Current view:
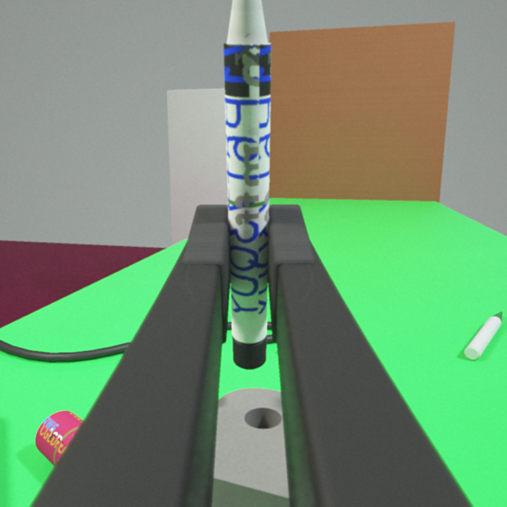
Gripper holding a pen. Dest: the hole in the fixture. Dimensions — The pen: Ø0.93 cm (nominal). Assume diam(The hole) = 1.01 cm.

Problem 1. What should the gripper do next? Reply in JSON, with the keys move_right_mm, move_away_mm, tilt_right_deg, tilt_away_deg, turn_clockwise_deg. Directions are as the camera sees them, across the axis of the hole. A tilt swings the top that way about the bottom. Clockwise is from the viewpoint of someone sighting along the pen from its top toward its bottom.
{"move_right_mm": 3.7, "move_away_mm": -6.8, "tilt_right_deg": 0, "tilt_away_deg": 15, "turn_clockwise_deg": 0}
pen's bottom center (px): (249, 360)
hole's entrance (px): (263, 417)
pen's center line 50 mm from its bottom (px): (248, 188)
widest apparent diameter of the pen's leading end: 26 px
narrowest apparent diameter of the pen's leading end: 18 px
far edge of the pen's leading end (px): (249, 352)
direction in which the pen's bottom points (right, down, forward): [0.00, 0.89, 0.46]
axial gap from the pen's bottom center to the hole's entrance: 13 mm
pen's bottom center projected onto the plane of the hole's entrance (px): (249, 404)
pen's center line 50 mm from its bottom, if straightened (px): (249, 178)
